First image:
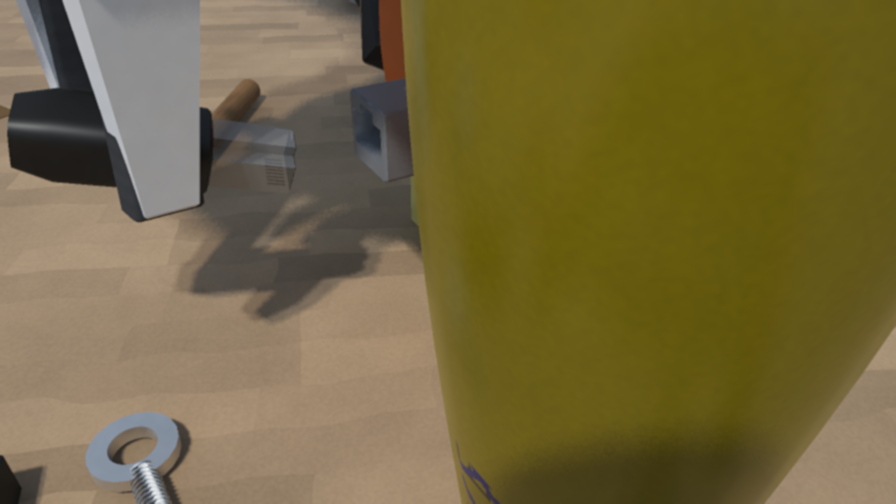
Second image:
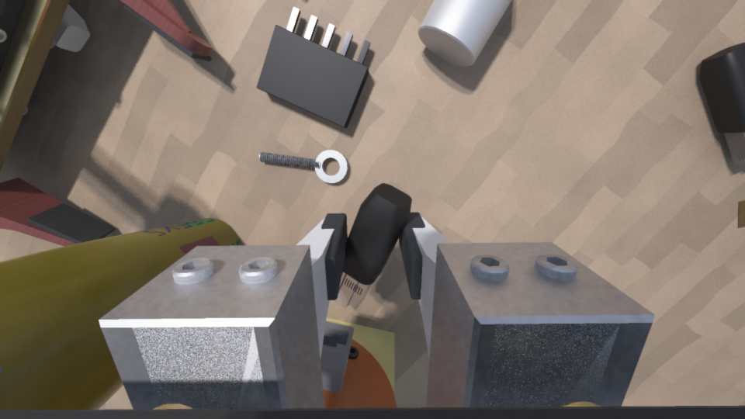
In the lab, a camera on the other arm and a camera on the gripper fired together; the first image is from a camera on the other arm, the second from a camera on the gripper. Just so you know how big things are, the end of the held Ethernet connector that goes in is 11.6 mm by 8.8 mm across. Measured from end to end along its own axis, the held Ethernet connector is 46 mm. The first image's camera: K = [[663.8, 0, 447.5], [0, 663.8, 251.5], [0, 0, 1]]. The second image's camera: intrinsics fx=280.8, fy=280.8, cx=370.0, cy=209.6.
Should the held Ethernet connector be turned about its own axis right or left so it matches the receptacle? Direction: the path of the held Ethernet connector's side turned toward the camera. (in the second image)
Right

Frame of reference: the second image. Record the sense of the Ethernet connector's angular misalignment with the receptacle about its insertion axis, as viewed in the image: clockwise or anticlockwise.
clockwise

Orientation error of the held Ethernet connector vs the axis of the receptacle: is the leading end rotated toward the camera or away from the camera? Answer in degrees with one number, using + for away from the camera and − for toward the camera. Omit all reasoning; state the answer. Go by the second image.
17.0

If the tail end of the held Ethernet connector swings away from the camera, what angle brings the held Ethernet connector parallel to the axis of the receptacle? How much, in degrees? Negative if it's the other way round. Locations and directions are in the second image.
17.0

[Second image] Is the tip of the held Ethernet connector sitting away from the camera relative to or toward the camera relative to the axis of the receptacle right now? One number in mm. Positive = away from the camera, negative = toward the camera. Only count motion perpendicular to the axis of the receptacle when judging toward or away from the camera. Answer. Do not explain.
2.7

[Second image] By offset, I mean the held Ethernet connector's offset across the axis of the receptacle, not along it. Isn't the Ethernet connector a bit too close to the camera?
No

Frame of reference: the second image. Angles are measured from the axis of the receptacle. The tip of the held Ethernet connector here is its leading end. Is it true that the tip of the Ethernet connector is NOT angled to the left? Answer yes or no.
no

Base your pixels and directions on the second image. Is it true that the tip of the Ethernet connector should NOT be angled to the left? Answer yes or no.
yes

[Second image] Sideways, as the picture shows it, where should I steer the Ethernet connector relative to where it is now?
Further left

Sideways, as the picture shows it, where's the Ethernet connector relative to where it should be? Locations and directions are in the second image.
Too far right
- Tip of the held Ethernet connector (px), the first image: (289, 160)
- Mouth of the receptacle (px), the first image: (367, 135)
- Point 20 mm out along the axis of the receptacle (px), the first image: (270, 158)
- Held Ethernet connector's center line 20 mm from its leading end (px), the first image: (179, 148)
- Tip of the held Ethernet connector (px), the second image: (347, 295)
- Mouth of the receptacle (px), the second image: (331, 334)
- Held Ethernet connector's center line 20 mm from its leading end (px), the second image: (364, 257)
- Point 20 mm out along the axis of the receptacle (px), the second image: (340, 287)
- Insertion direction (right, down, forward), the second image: [-0.19, 0.95, 0.24]
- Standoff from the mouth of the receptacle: 15.6 mm
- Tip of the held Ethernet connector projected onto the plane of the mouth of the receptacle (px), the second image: (340, 331)
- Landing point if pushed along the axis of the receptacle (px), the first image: (362, 143)
